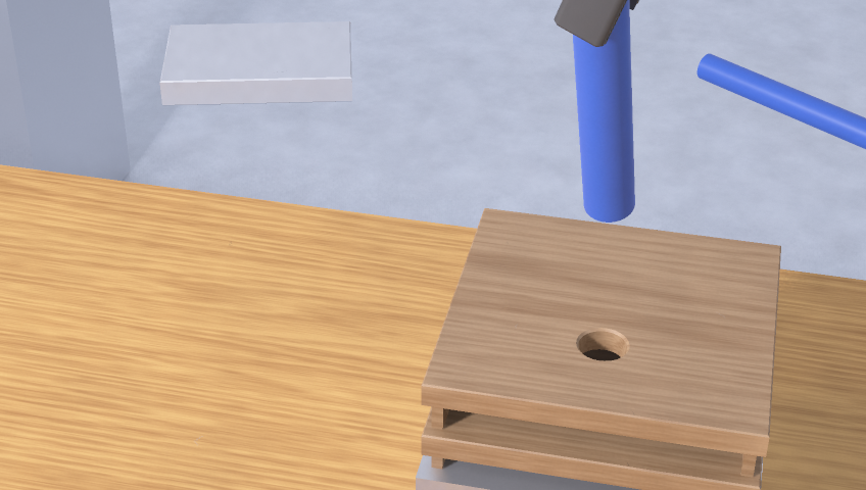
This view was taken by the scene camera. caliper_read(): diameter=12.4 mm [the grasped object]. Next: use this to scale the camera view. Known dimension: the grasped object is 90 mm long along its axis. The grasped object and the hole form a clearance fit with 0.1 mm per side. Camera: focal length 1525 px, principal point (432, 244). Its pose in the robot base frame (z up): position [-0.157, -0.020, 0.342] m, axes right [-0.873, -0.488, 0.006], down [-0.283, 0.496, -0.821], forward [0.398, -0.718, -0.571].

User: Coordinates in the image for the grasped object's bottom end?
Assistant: (609, 203)
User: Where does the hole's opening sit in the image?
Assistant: (602, 344)
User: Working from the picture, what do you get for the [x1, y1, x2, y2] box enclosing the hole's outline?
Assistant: [578, 329, 627, 359]
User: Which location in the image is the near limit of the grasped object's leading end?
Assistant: (608, 222)
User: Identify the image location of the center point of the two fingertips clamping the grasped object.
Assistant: (595, 13)
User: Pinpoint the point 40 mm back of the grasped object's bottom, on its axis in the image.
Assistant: (603, 80)
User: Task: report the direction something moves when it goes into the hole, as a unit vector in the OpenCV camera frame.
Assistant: [-0.01, 0.82, 0.57]
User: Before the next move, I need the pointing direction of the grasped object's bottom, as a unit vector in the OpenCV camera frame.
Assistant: [0.12, 0.66, 0.74]
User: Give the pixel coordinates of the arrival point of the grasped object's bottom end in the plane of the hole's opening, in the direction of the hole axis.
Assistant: (596, 352)
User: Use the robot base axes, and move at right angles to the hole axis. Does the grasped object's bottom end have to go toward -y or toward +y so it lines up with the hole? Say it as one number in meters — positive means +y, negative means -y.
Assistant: -0.0041
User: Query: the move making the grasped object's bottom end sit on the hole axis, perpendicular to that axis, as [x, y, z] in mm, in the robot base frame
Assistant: [0.0, -4.1, 0.0]
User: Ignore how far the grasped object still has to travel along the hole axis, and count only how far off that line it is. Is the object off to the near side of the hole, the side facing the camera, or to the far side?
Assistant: near
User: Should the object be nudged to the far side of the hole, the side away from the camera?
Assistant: Yes
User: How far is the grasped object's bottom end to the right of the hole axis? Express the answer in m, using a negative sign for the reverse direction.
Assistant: -0.0014
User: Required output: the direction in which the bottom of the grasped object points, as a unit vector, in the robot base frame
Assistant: [0.00, -0.26, -0.97]
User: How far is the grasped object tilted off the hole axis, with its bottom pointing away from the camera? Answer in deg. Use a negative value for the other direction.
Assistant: +14
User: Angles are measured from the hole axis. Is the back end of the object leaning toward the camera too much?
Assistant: Yes
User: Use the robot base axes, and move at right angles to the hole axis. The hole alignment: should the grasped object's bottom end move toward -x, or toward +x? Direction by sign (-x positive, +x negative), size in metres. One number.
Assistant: 0.0000
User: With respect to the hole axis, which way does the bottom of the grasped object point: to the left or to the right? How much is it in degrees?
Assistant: Right, 5°
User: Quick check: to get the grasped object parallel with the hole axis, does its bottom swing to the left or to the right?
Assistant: Left
